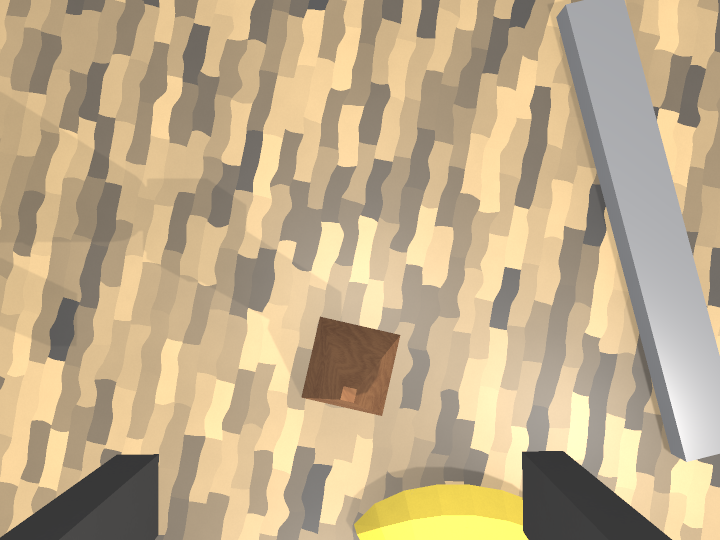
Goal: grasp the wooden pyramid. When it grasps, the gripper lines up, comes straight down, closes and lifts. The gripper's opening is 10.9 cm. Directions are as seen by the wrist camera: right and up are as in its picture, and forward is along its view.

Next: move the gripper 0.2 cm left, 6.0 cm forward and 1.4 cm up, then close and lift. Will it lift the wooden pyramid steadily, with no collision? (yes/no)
yes
